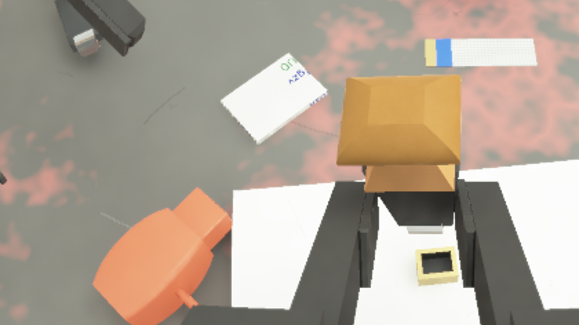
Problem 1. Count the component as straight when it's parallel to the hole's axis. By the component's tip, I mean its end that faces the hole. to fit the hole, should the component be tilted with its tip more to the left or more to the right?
left

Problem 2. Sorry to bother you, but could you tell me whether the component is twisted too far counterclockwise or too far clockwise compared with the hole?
Clockwise

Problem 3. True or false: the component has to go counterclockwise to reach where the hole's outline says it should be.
True.

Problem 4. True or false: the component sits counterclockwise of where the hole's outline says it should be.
False.

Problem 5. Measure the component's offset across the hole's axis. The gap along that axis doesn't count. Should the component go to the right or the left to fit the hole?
It should go to the right.

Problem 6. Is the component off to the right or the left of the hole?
It's off to the left.

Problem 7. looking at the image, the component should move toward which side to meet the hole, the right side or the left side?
the right side

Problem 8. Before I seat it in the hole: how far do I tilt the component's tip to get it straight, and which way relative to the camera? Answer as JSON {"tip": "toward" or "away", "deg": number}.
{"tip": "toward", "deg": 1.6}

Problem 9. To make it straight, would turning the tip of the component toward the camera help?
Yes

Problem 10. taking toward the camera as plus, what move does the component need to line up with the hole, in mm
-2 mm

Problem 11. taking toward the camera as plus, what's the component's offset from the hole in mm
+2 mm
